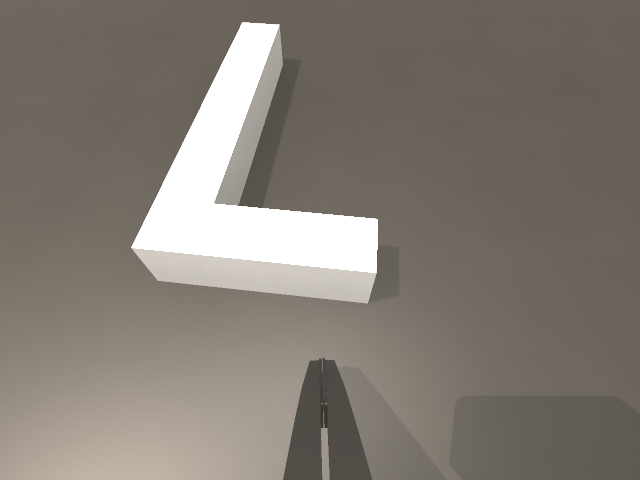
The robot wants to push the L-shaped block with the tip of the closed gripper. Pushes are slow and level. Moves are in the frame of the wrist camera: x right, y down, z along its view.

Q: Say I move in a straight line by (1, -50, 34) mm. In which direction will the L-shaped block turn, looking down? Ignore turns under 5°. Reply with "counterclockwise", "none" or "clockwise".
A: counterclockwise
